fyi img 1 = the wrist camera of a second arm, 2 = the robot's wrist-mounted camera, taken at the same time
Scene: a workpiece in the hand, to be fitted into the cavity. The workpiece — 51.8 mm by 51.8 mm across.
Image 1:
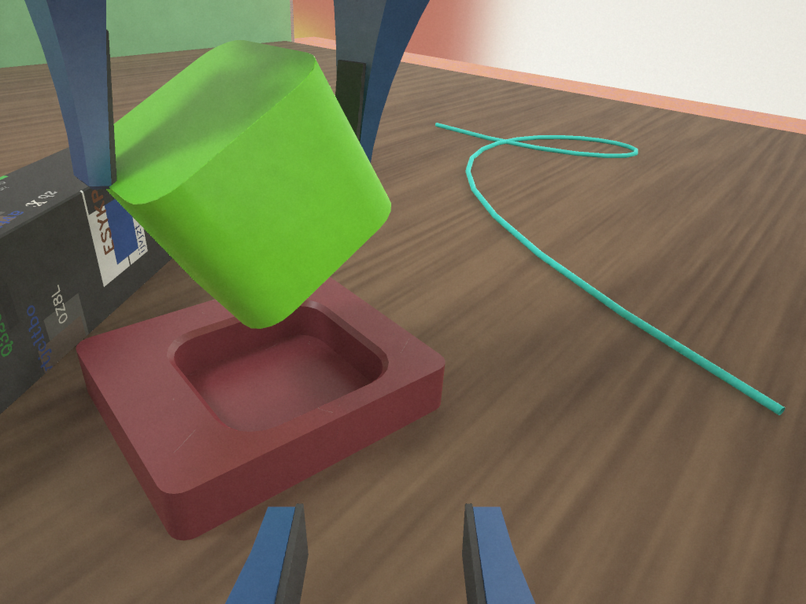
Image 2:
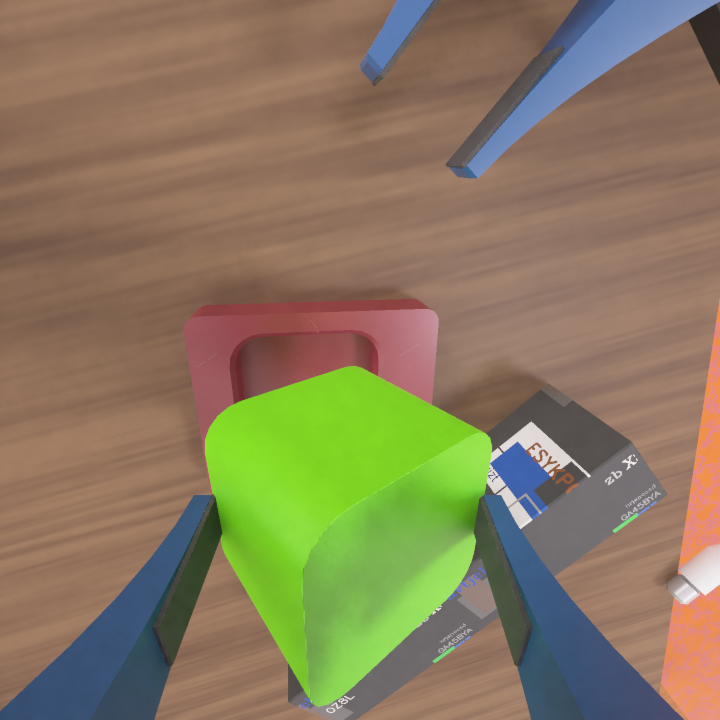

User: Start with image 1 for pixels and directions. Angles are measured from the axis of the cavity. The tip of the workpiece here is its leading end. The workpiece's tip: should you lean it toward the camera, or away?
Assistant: toward
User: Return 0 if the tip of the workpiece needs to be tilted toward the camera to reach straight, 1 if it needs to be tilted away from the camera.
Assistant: 0
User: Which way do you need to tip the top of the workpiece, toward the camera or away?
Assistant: away
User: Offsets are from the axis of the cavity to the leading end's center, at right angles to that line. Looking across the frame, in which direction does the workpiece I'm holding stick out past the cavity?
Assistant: To the right.
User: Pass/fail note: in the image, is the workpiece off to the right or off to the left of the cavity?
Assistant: Off to the right
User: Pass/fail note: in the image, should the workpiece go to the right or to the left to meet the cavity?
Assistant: To the left
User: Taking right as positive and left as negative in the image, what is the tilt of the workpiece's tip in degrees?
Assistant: 28°
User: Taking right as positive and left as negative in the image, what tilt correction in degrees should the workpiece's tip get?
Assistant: -28°
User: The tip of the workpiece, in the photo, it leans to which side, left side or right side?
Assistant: right
